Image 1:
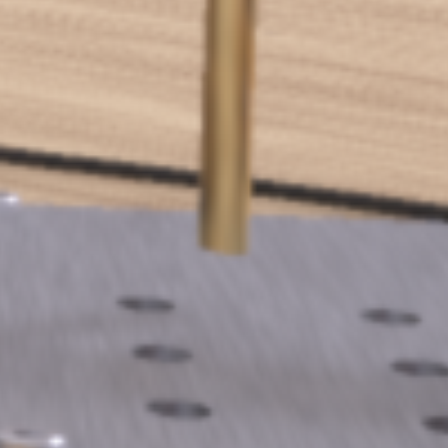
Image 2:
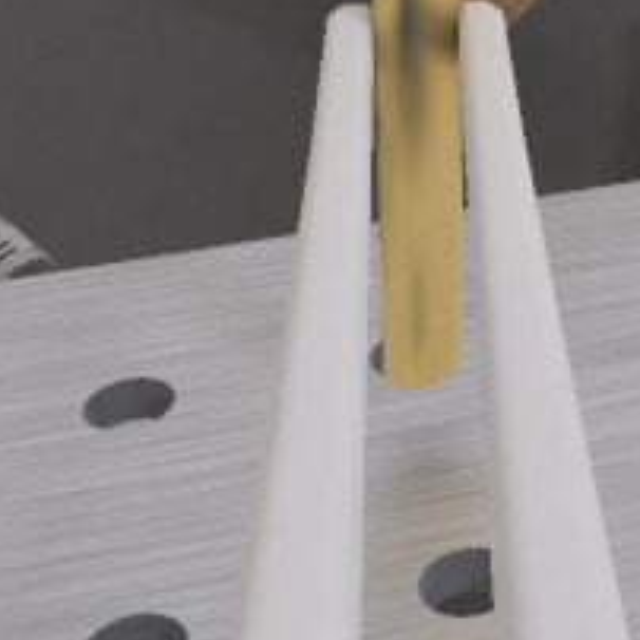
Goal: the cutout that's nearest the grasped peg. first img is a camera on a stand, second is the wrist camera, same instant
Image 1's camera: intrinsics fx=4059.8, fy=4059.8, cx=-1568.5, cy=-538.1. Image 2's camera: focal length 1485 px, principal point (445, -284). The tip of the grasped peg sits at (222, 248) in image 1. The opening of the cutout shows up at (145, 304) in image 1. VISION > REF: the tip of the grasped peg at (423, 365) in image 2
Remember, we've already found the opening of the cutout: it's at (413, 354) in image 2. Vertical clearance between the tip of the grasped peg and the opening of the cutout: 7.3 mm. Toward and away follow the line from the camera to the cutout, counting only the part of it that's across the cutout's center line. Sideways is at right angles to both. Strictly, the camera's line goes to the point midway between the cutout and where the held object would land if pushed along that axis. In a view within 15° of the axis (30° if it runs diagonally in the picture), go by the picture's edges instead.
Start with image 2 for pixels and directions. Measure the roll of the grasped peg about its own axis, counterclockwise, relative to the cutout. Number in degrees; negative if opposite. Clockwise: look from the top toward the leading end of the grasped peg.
12

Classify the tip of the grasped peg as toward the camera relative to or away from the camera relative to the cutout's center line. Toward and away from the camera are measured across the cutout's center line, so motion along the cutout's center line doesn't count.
toward

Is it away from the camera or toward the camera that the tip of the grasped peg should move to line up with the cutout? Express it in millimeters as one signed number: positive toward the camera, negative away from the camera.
-8.5

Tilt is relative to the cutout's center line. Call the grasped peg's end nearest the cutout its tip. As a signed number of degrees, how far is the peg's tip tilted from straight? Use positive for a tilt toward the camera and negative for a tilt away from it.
-3°

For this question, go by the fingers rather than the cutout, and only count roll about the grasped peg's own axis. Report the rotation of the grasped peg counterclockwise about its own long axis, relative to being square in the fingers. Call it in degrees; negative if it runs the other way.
22

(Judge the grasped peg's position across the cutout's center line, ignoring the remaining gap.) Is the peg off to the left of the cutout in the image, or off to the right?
It's off to the right.

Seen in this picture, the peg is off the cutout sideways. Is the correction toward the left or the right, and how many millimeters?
Toward the left, 1.0 mm

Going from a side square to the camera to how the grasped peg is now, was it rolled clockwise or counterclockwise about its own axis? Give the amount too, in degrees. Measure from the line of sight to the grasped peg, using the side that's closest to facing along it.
counterclockwise, 22 deg
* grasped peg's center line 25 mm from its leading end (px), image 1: (229, 40)
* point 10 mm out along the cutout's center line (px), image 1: (144, 221)
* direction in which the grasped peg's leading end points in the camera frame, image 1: [-0.03, 1.00, 0.01]
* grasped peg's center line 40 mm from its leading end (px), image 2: (417, 34)
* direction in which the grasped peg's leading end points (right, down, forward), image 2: [0.01, 0.91, 0.42]
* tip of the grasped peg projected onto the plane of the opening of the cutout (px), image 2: (424, 419)
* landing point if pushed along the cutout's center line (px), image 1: (223, 309)
